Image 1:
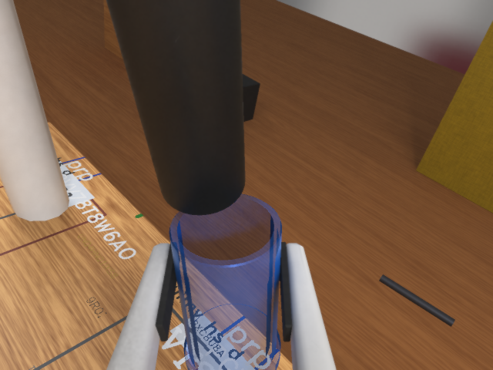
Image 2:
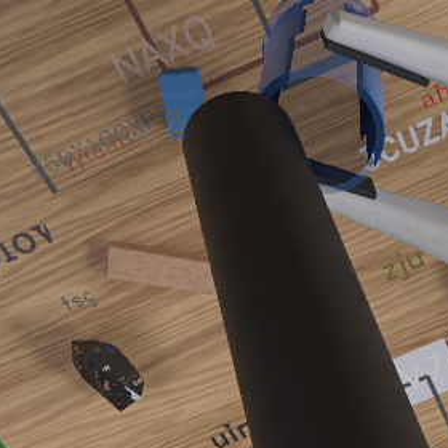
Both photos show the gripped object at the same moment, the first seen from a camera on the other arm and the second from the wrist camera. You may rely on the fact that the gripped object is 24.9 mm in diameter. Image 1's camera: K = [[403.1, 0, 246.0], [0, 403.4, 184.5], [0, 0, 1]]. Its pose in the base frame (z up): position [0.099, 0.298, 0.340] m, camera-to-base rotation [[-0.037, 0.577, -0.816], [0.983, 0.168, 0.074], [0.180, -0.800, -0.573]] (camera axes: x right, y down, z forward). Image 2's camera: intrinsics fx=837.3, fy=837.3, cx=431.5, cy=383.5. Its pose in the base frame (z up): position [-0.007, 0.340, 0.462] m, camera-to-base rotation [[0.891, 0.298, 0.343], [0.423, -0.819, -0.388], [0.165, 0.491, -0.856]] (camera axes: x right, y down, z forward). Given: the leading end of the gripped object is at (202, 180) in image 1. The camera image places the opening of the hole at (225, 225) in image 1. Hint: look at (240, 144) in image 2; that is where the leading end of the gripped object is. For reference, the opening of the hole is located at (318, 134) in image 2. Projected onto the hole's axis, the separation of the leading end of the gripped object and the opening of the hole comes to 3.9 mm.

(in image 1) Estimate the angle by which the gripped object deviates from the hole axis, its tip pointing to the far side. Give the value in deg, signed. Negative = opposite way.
+15

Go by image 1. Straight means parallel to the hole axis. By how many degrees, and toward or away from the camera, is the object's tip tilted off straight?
15 degrees, away from the camera.

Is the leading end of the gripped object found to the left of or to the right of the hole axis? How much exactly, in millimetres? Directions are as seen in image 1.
5 mm left

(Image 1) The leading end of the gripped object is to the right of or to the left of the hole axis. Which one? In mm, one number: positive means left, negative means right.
+5

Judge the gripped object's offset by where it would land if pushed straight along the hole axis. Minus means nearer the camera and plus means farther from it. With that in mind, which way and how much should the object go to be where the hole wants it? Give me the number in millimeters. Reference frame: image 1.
-16 mm

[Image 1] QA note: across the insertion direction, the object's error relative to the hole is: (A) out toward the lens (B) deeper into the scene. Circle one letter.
B
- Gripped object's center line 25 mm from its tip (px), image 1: (192, 114)
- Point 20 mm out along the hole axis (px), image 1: (222, 161)
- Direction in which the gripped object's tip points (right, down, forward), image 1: [0.02, 0.64, 0.77]
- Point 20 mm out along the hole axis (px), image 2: (315, 173)
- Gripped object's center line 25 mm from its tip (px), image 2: (261, 207)
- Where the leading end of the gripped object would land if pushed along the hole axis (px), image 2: (242, 137)
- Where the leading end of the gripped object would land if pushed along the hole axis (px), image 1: (203, 191)

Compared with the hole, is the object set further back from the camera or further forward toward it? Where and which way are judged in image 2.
Further back

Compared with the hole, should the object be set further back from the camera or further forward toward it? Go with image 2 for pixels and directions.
Further forward

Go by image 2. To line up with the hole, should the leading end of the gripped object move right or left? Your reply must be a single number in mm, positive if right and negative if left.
+16

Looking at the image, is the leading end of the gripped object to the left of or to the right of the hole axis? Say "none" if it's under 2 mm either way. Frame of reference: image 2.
Left
